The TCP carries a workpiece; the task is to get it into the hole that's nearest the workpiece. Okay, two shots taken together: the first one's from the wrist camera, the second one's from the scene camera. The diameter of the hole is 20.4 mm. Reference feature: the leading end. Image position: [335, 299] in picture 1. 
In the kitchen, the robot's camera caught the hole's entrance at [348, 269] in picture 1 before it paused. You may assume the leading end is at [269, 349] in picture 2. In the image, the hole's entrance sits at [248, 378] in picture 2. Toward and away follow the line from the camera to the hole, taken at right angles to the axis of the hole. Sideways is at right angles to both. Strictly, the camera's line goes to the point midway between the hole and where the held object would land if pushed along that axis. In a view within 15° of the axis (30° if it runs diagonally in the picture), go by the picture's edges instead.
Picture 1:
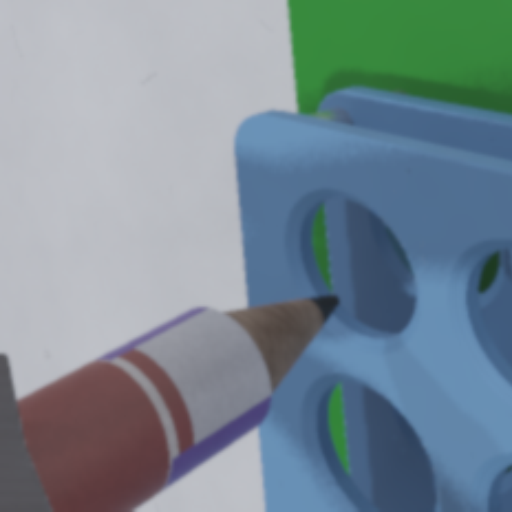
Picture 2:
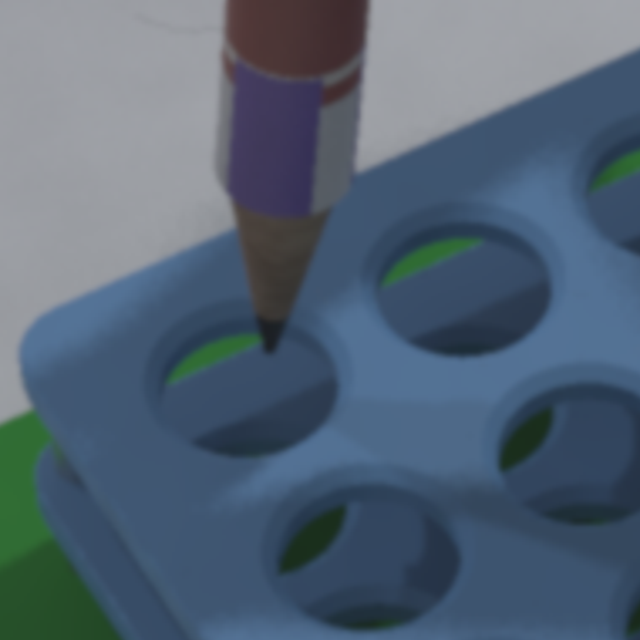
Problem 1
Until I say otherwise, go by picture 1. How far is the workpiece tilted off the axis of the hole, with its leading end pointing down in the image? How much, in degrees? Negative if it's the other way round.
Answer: -4
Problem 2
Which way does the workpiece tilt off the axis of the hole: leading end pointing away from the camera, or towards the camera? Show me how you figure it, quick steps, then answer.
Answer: If it were straight, the workpiece would be seen about 43° from end-on
It's seen about 37° from end-on
Its back end leans 43 - 37 = 6° towards the camera, so its leading end points away from the camera
Answer: Away
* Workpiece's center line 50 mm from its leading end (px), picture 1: [122, 426]
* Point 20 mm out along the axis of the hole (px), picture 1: [263, 304]
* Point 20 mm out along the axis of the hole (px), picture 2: [238, 264]
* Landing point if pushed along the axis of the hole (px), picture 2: [272, 384]
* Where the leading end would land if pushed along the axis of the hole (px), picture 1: [360, 288]
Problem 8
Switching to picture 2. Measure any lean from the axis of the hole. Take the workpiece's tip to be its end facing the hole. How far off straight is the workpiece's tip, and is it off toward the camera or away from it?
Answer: 3°, toward the camera
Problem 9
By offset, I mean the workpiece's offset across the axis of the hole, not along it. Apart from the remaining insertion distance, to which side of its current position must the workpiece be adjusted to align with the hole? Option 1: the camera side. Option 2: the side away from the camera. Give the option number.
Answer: 2
